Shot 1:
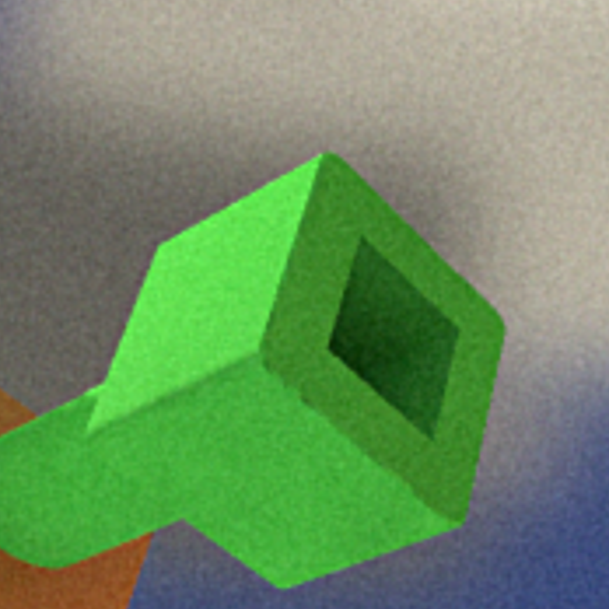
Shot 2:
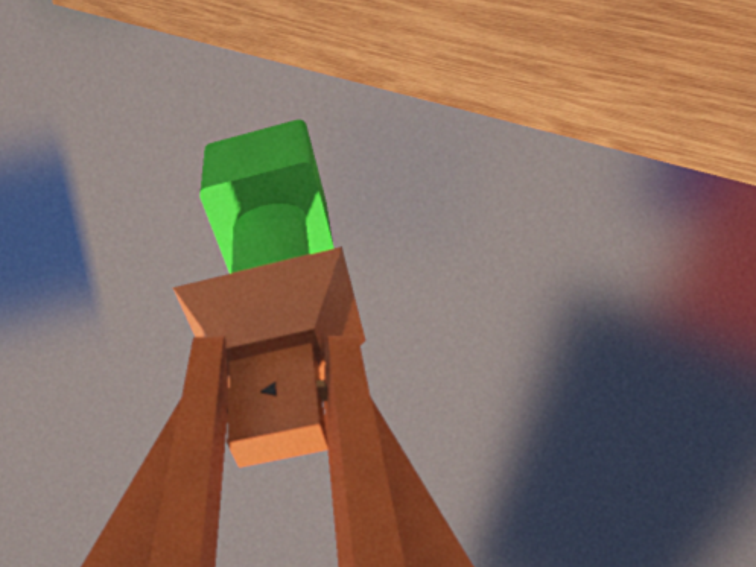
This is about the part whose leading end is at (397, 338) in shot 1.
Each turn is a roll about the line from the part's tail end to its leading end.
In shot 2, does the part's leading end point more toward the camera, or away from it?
away
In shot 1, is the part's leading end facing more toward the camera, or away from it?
toward
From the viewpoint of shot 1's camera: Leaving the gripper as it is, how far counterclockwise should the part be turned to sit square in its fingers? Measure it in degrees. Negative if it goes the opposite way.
15
